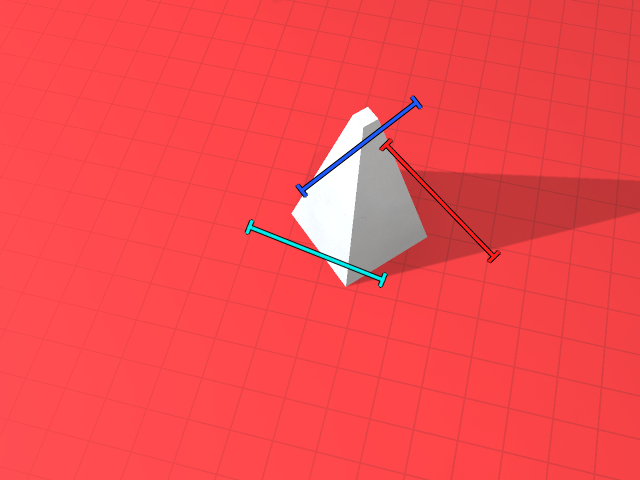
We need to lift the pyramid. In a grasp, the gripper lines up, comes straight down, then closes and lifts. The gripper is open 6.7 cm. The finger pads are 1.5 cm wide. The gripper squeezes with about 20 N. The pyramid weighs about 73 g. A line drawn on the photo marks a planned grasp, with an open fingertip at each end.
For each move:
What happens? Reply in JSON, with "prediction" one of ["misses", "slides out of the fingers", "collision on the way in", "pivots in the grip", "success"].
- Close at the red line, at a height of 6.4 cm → {"prediction": "collision on the way in"}
